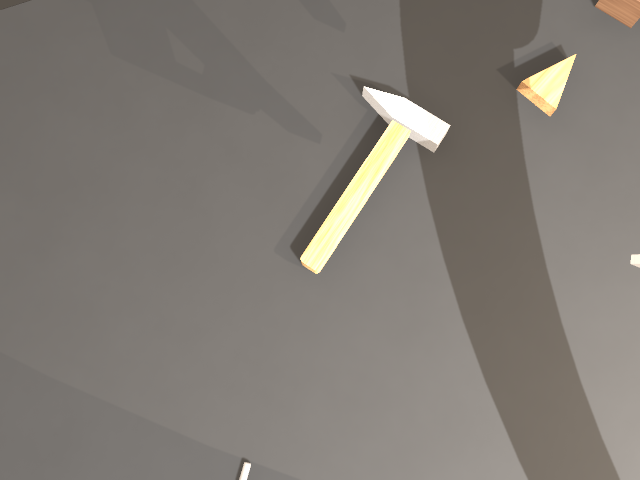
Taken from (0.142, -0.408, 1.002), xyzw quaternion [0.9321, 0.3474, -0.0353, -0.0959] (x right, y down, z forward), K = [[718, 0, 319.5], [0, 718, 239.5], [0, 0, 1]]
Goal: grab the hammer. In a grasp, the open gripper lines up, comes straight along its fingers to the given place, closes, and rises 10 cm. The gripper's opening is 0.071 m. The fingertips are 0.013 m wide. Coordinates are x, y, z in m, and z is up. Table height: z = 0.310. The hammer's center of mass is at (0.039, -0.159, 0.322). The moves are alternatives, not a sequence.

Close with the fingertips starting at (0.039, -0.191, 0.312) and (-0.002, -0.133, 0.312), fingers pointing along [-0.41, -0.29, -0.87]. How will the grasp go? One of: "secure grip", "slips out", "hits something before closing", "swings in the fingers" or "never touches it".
hits something before closing

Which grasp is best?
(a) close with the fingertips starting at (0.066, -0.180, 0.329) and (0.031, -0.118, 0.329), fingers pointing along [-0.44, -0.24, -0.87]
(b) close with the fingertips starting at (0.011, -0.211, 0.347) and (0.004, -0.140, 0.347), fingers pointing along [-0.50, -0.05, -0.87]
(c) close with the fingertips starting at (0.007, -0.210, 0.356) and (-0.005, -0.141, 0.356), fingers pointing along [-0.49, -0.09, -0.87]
(a)
